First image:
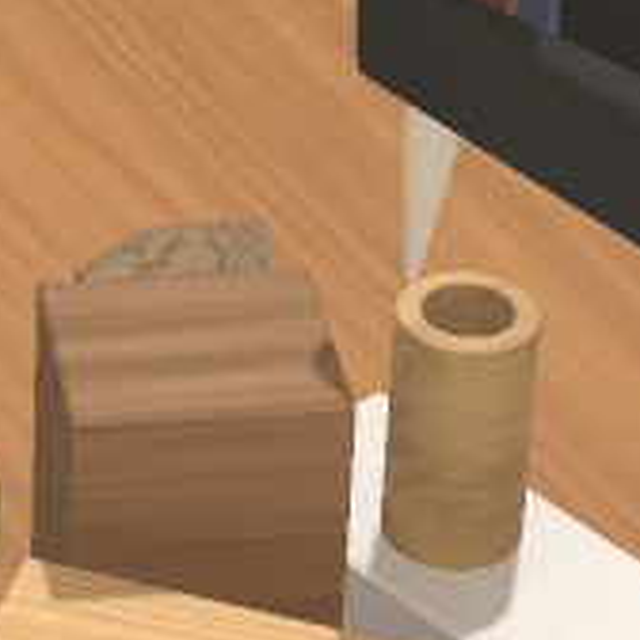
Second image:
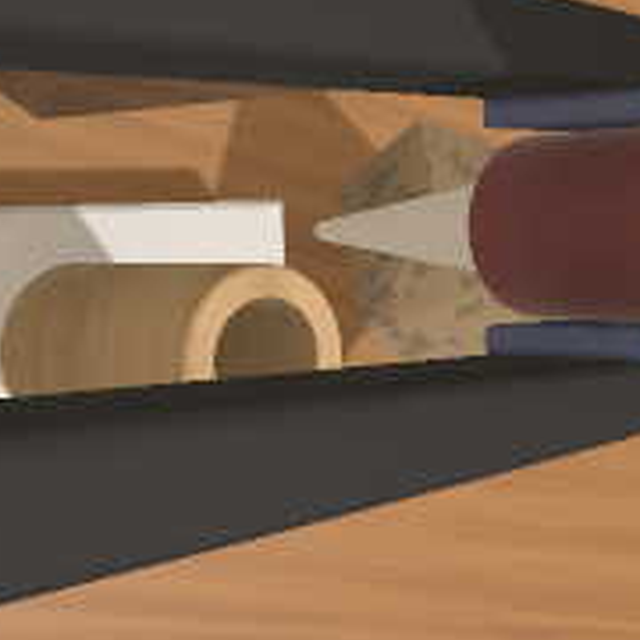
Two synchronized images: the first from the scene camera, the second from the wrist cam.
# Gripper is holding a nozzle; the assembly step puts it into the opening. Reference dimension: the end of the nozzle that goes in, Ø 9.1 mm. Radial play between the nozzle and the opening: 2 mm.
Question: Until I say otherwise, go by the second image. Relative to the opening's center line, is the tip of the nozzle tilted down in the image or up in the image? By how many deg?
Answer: 0.2° up
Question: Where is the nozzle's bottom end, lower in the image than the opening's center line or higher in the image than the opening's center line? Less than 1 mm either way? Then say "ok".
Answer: higher
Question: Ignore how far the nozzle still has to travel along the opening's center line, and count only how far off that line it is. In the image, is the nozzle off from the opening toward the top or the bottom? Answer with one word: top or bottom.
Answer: top
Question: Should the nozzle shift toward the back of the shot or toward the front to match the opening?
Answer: Toward the back
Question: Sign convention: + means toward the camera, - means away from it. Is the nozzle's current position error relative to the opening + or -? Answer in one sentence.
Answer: The error is +.
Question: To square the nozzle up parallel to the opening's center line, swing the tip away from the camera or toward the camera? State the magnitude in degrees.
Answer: 5.7° toward
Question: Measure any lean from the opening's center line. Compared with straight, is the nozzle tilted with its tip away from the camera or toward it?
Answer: It's tilted with its tip away from the camera.
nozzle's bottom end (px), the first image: x=410, y=278
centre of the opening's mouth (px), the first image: x=468, y=310
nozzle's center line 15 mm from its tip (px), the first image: x=424, y=189
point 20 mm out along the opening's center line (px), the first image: x=477, y=187
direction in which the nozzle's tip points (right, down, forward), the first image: [-0.06, 0.84, 0.53]
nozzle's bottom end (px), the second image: x=322, y=230
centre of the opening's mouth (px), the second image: x=267, y=360
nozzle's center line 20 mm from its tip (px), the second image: x=443, y=228
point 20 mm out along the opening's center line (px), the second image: x=393, y=369
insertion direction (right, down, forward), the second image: [-0.71, 0.02, 0.70]
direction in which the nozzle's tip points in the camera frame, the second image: [-0.64, 0.02, 0.77]
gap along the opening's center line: 11 mm
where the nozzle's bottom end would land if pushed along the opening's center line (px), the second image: x=253, y=231
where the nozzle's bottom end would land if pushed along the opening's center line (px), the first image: x=405, y=349
